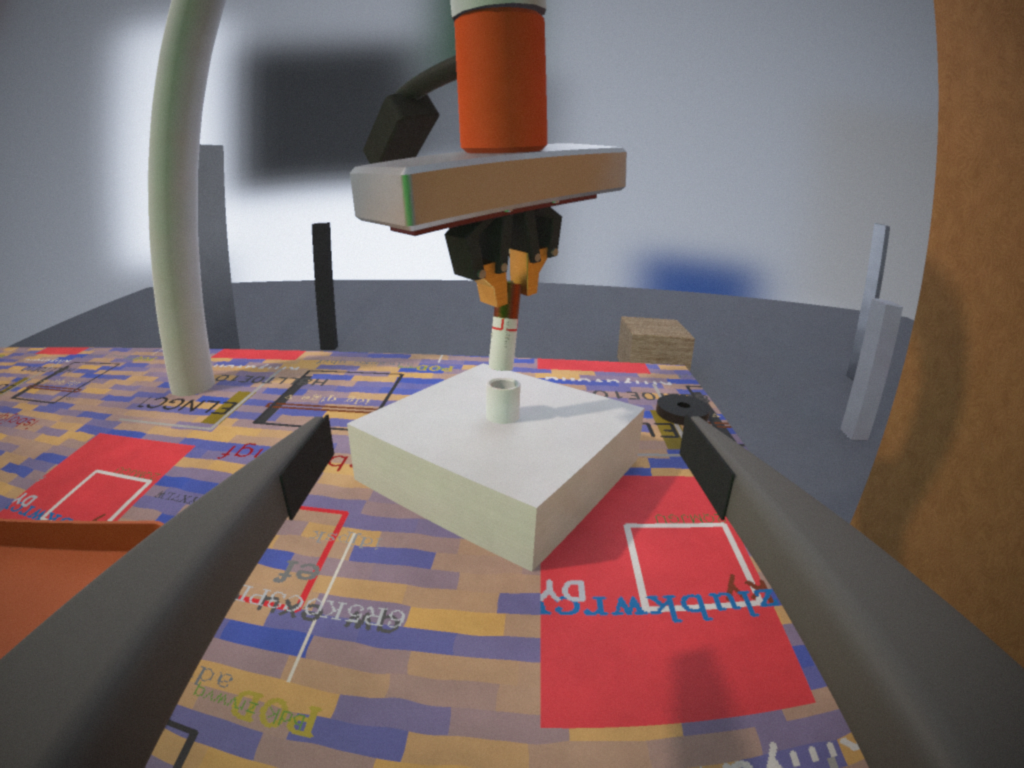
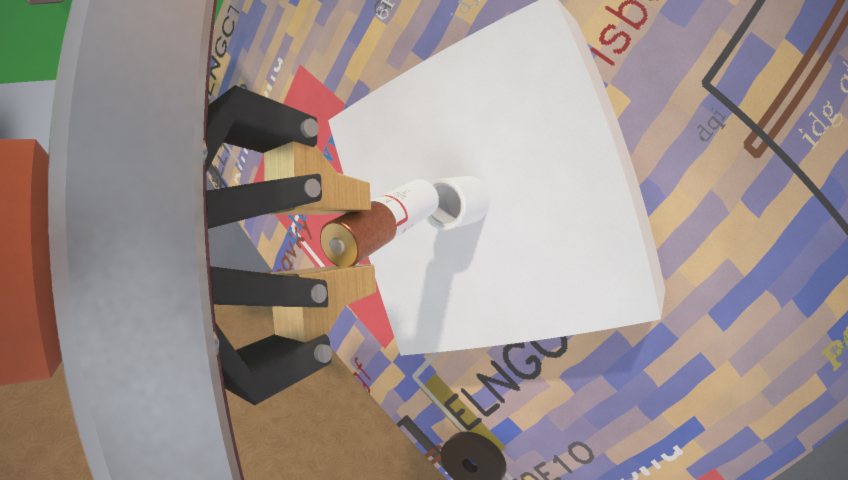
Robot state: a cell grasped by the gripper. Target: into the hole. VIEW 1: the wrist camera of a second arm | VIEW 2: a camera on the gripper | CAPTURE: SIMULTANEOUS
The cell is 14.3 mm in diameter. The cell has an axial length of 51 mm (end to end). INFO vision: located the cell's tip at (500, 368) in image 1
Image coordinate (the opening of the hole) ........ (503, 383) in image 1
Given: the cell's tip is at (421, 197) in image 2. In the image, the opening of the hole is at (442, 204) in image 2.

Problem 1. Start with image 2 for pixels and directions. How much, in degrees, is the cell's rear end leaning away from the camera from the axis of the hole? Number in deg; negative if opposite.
-3.9
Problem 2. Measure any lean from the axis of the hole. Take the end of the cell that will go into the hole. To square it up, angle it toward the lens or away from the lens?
Toward the lens
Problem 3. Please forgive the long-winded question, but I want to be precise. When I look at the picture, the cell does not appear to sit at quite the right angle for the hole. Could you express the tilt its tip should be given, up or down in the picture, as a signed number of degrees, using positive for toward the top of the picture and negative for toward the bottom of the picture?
-10.4°
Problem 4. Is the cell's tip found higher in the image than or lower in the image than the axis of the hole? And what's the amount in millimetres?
Higher, 4.1 mm
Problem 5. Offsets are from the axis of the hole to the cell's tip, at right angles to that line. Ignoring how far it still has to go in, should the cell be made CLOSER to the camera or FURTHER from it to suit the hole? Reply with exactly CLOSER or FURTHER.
CLOSER
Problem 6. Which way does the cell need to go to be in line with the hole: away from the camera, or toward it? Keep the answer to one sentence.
It needs to go toward the camera.
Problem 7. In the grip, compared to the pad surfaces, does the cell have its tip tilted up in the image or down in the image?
Up
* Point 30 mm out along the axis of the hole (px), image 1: (504, 334)
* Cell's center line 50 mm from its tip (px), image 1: (509, 282)
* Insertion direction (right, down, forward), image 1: [-0.02, 0.92, 0.38]
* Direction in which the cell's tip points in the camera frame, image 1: [-0.10, 0.97, 0.21]
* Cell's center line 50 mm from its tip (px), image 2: (338, 245)
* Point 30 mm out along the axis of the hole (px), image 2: (394, 214)
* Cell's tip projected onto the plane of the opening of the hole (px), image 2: (437, 195)
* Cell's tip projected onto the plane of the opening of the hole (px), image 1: (500, 385)
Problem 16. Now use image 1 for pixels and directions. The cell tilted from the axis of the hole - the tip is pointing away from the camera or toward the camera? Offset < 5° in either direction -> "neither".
Toward
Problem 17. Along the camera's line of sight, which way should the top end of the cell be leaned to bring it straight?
Toward the camera
